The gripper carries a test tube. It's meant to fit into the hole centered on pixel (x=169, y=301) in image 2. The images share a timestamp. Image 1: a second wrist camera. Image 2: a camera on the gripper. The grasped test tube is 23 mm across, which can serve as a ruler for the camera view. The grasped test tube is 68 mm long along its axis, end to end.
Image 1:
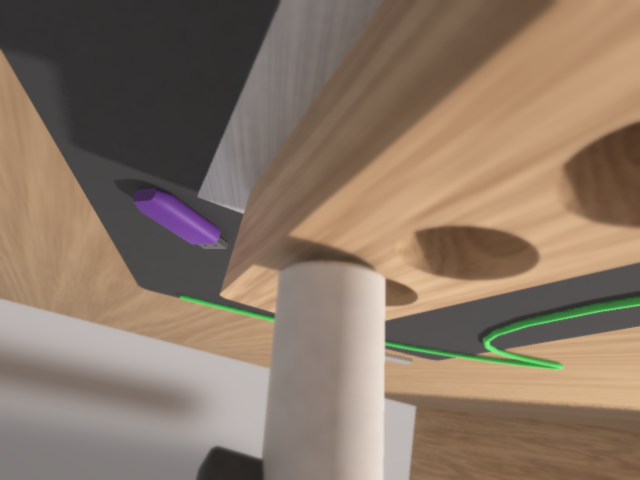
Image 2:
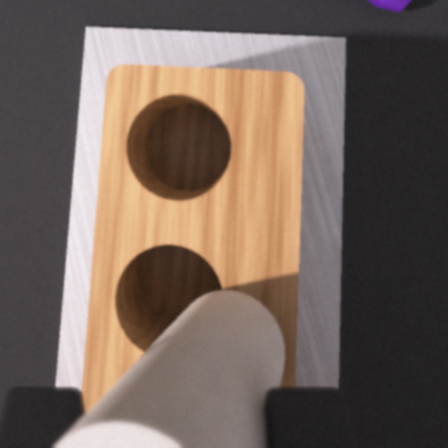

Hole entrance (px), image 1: (368,291)
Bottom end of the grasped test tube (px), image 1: (331,274)
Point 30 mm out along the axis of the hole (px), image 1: (348,421)
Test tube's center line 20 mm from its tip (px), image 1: (326,370)
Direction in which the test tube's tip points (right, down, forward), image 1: [0.06, -0.95, 0.32]
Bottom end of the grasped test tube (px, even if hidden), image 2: (229,346)
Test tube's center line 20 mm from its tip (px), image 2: (212,379)
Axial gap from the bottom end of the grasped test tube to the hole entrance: 1.7 mm
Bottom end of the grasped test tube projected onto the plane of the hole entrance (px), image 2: (229,344)
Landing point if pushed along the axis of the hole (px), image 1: (333,267)

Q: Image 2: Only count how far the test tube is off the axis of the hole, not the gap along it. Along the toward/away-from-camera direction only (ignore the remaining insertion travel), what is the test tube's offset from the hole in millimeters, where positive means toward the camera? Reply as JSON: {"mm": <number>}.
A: {"mm": -5.7}

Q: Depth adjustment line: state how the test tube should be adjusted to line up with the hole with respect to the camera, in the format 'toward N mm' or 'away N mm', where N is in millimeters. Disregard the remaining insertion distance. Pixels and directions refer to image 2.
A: toward 5.7 mm

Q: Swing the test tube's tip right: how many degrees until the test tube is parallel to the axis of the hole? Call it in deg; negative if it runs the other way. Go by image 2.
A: -8.9

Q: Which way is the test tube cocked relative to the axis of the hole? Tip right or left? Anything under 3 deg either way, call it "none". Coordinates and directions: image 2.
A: Right

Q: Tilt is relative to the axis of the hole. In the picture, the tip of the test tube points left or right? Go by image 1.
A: left

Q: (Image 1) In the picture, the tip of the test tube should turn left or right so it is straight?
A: right
